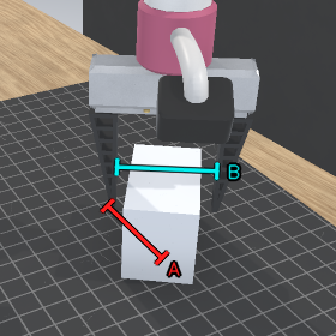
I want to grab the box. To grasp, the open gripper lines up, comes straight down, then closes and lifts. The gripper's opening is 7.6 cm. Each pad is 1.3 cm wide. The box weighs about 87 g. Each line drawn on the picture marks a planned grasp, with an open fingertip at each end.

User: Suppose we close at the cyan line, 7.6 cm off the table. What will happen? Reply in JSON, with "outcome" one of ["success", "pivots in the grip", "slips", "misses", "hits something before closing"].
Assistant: {"outcome": "misses"}
